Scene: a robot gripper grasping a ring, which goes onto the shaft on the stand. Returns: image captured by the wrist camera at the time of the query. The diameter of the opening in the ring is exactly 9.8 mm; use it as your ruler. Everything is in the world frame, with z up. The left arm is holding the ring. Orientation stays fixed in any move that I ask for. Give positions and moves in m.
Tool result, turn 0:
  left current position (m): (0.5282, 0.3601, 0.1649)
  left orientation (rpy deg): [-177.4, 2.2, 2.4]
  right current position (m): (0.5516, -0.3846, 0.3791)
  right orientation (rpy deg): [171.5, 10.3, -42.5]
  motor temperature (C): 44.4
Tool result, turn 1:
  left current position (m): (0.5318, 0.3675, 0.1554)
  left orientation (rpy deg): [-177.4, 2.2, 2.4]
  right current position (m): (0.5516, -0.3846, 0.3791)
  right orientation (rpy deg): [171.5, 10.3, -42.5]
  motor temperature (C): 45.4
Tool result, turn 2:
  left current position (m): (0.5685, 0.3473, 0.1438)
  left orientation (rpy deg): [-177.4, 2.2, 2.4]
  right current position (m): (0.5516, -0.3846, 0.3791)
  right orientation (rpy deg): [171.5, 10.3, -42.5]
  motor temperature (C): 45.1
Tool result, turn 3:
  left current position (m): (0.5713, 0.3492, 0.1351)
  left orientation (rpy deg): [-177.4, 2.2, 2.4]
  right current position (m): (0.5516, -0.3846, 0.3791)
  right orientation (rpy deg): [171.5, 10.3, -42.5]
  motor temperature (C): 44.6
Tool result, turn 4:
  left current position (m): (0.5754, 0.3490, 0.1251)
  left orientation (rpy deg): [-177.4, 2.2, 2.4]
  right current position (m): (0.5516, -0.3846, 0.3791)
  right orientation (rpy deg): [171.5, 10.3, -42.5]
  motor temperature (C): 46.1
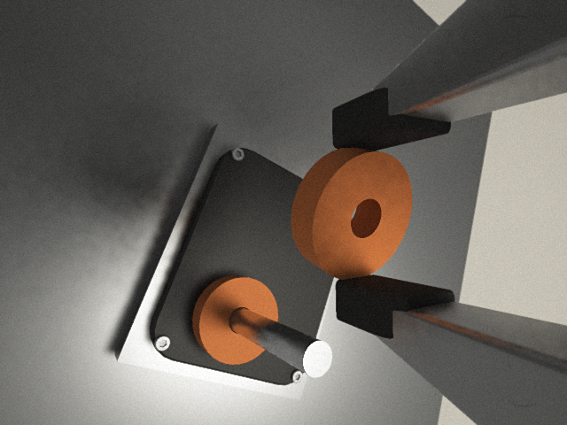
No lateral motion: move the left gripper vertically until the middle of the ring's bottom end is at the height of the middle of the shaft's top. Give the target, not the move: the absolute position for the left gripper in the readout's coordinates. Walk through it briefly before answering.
Now at (0.5754, 0.3490, 0.1251)
Move by (0.0000, 0.0000, -0.0052)
x: 0.5754 + 0.0000 = 0.5754
y: 0.3490 + 0.0000 = 0.3490
z: 0.1251 - 0.0052 = 0.1199
Answer: (0.5754, 0.3490, 0.1199)
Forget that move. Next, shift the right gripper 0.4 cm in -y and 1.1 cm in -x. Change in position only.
(-0.0110, -0.0040, 0.0000)
